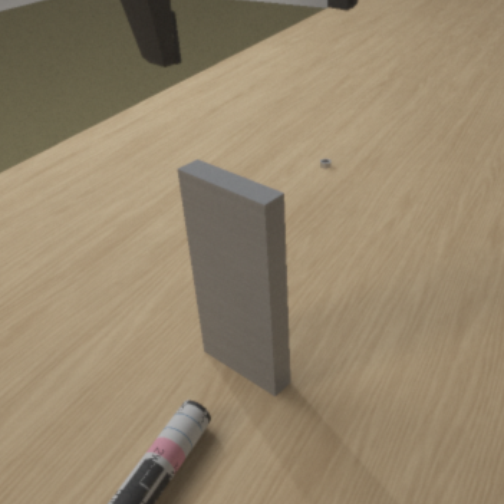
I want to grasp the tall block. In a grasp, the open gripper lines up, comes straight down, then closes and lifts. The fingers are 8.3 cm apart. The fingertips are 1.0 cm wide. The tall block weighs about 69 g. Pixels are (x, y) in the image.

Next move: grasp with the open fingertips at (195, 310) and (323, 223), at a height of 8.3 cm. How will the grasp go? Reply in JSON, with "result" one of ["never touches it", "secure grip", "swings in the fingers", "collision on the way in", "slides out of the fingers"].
{"result": "secure grip"}
